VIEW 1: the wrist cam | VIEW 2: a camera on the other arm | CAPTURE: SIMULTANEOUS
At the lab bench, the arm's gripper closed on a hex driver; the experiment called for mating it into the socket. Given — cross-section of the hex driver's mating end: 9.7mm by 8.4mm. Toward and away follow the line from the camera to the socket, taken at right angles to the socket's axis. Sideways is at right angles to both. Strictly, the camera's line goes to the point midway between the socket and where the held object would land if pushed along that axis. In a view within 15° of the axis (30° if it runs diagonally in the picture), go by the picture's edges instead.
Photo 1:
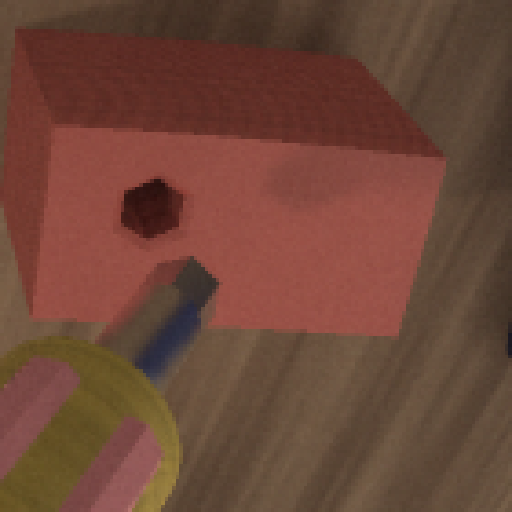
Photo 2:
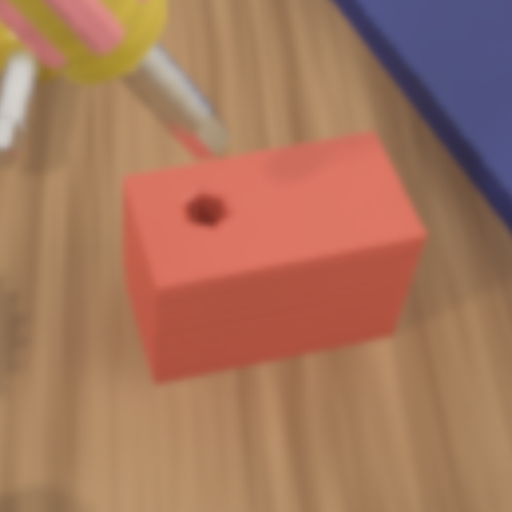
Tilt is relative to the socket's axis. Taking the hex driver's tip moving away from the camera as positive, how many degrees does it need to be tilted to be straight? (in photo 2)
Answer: -9.8°

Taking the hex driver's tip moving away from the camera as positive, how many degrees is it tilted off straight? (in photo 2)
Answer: 9.8°

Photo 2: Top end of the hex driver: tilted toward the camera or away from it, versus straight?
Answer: Toward

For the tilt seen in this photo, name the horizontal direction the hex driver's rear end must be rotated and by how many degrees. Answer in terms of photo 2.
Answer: Right, 29.6°
